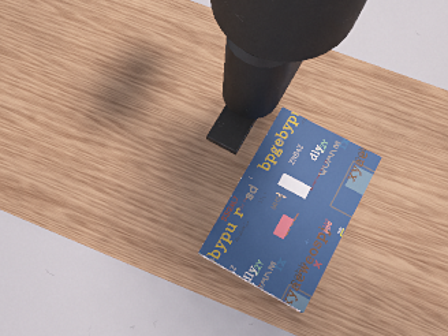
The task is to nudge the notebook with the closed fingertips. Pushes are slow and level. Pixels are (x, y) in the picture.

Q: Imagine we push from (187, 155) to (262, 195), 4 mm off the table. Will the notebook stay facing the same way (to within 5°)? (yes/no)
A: yes
